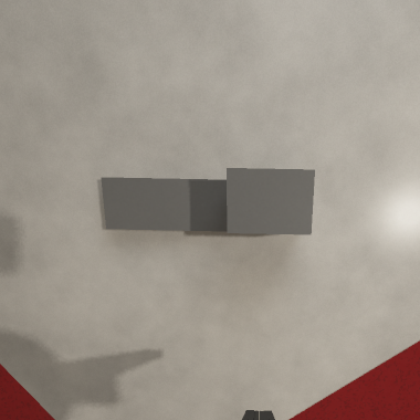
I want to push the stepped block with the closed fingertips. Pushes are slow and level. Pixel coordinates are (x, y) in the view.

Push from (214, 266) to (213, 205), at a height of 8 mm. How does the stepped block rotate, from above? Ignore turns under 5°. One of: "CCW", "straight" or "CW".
CW
